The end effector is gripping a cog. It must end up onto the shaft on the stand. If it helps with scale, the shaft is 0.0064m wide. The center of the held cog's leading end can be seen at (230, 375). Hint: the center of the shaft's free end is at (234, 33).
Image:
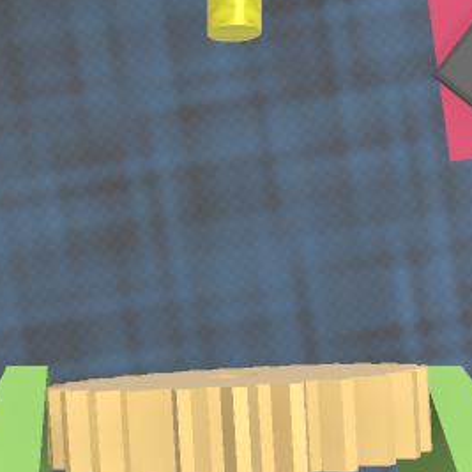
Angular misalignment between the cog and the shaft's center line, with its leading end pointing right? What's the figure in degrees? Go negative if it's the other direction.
-4
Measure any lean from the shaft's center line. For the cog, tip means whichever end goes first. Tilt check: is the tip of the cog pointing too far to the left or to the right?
left
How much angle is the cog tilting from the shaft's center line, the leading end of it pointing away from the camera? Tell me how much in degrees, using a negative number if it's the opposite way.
+1
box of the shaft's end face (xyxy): [207, 24, 261, 41]
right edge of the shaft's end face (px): (261, 32)
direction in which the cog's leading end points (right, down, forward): [-0.06, -1.00, -0.04]
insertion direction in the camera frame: [0.00, -1.00, -0.06]
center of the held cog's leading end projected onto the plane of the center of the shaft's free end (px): (233, 33)
